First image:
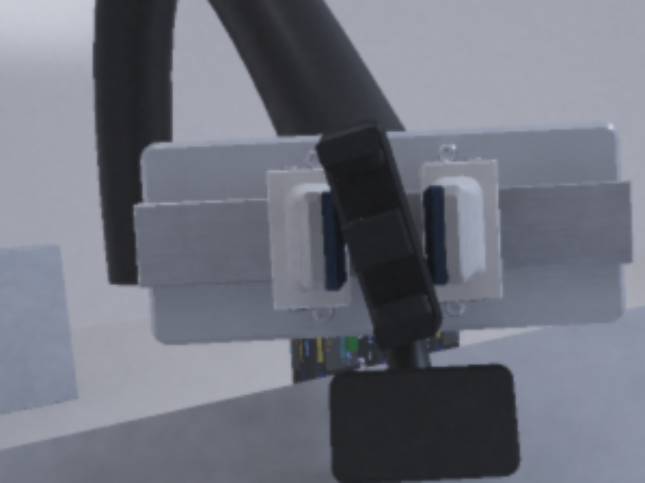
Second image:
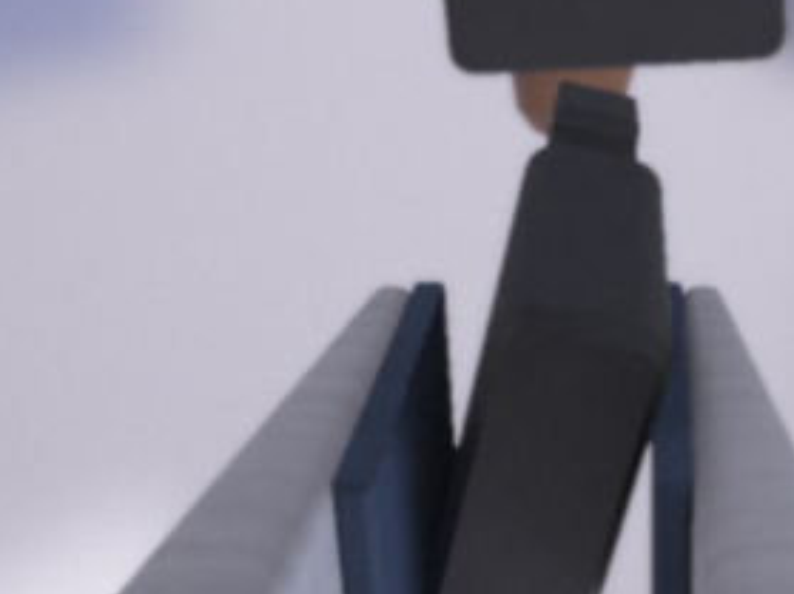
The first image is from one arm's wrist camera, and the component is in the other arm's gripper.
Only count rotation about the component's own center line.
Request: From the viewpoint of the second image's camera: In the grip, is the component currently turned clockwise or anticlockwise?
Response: Clockwise
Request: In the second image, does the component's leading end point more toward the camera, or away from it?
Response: Away
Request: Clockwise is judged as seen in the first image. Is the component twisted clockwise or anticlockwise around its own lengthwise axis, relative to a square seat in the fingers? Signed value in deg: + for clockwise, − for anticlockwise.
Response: -14
